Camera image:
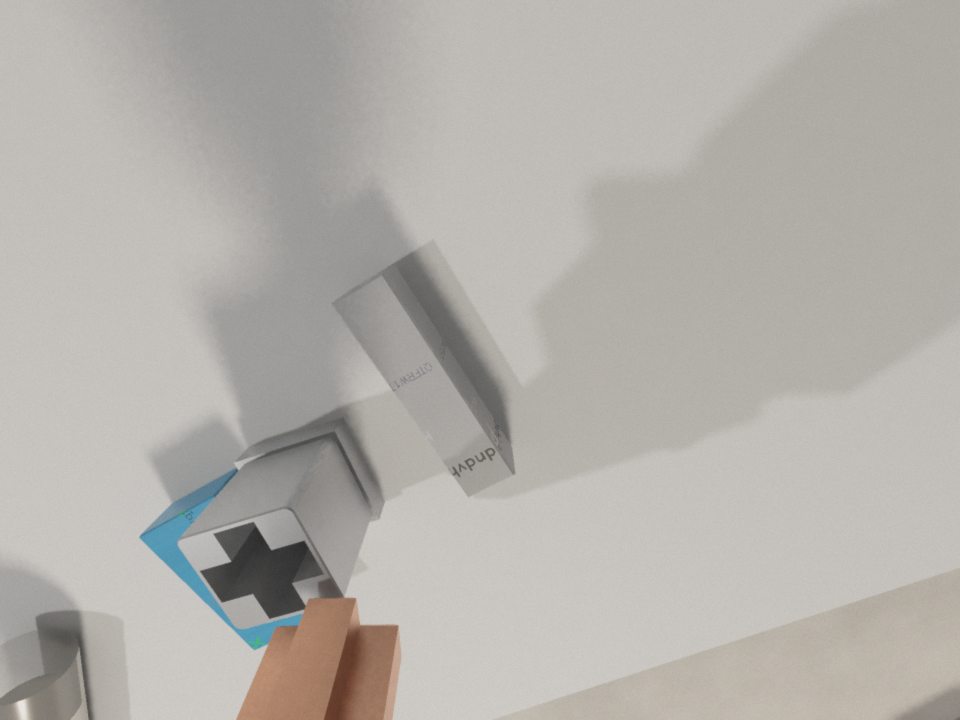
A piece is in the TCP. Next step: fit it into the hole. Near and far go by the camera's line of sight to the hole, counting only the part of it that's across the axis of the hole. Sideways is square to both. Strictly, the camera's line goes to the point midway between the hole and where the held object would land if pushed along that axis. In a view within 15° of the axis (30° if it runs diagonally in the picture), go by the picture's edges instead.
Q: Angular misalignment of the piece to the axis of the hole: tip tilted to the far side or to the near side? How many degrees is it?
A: 2.3° to the near side
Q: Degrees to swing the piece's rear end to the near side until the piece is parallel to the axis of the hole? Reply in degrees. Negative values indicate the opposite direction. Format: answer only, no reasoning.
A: 2.3
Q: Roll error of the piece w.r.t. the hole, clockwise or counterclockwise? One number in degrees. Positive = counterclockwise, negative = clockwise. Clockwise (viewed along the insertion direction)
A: -18.9
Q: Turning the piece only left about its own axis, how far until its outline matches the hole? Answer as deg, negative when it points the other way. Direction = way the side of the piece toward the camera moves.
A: 18.9
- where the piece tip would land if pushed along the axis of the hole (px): (350,608)
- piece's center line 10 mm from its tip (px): (328,682)
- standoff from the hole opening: 8 mm
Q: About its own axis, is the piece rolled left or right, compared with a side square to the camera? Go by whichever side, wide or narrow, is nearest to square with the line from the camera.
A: left
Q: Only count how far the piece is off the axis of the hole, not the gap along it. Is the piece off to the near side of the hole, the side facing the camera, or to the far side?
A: far
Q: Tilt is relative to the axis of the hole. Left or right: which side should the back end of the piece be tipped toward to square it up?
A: Left
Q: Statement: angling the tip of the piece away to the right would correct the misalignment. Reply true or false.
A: true
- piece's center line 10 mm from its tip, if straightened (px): (327,680)
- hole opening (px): (261,572)
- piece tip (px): (341,636)
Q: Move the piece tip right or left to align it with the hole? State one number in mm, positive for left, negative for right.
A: 23
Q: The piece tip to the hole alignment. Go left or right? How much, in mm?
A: 23 mm left
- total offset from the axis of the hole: 23 mm
